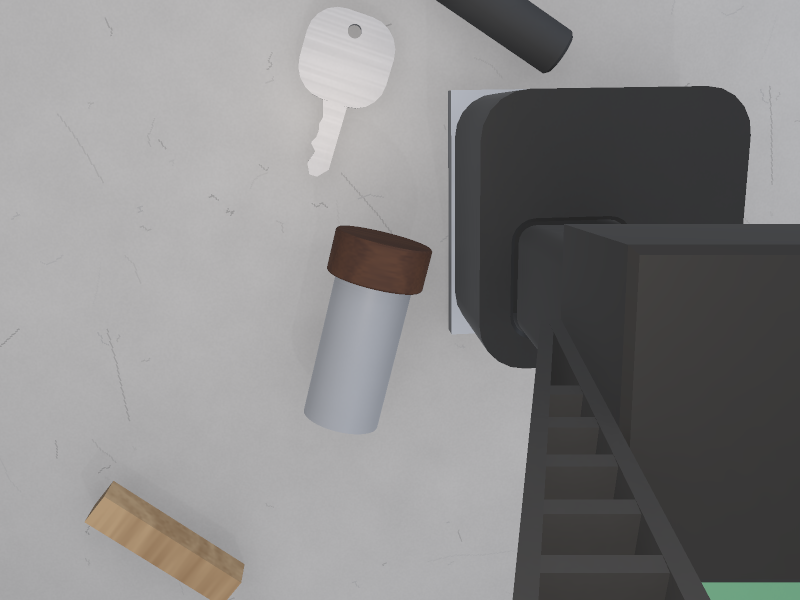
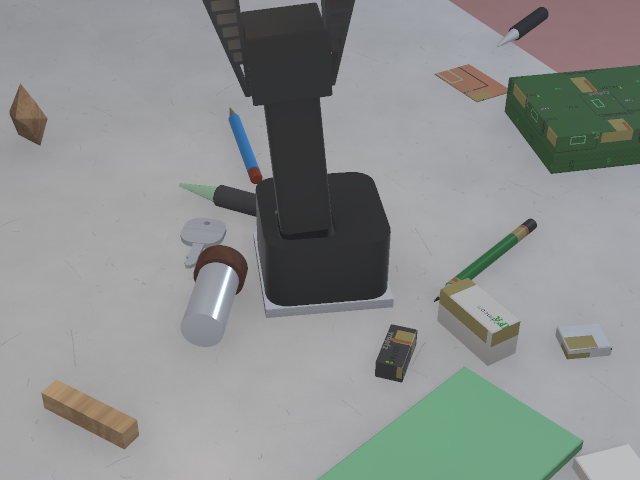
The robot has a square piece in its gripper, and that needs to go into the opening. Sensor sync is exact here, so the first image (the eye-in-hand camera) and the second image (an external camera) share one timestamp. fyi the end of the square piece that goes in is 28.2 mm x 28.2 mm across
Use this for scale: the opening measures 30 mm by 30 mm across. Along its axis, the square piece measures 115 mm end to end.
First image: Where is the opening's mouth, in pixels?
(571, 278)
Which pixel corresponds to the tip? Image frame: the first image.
(572, 280)
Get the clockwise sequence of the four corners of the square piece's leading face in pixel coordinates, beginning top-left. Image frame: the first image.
(519, 225), (629, 225), (624, 333), (516, 333)
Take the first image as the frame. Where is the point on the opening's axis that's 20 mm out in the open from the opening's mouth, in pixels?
(597, 295)
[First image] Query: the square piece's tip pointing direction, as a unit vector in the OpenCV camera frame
[0.00, -0.16, 0.99]
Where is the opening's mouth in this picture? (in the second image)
(305, 221)
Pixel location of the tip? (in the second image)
(304, 218)
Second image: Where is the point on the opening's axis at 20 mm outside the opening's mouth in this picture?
(305, 191)
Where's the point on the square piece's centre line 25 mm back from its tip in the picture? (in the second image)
(300, 179)
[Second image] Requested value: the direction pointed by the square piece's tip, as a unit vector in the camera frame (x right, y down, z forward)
[0.09, 0.84, 0.54]
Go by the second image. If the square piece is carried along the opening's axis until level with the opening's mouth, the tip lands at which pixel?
(304, 221)
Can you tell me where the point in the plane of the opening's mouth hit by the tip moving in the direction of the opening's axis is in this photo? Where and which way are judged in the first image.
(569, 278)
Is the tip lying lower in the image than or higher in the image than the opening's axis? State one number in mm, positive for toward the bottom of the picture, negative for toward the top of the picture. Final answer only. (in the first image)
0
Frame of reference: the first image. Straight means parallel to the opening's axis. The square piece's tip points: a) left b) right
b
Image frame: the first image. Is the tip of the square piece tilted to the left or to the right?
The tip is tilted to the right.
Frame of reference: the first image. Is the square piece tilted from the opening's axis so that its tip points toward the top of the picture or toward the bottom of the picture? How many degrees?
4° down
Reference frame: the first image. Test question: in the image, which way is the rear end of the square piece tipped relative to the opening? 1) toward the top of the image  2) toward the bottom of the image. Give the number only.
1
